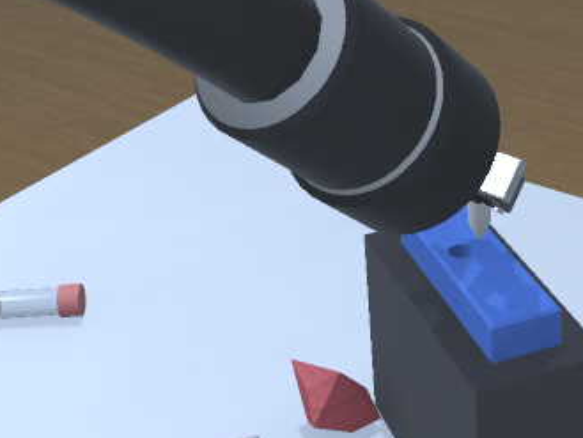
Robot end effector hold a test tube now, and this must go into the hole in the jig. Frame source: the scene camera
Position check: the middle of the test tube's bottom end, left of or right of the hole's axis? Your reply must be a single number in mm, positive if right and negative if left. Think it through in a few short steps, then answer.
Lower end at (479, 237), hole at (460, 251)
Gap along the axis ≈ 1.7 mm
Pushed straight in, it lands at (479, 240)
Its miss has a component of 19.5 px right
Scale that way ≈ 2.24 px/mm
Offset = 19.5 / 2.24 = 8.7 mm
So: 8.7

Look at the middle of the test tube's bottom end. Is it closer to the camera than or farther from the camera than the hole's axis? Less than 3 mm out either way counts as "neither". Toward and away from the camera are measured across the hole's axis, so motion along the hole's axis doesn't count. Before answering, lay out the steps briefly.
Lower end at (479, 237), hole at (460, 251)
Gap along the axis ≈ 1.7 mm
Pushed straight in, it lands at (479, 240)
Its miss has a component of 10.3 px farther from the camera
Scale that way ≈ 1.21 px/mm
Offset = 10.3 / 1.21 = 8.5 mm
So: Farther

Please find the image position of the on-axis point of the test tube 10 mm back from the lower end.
(479, 218)

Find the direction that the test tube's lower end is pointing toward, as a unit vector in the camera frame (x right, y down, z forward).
[0.05, 0.89, 0.44]

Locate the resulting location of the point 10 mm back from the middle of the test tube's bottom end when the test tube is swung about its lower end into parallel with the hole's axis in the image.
(479, 218)

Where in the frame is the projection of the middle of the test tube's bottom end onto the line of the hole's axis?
(460, 248)

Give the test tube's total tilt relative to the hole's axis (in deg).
0
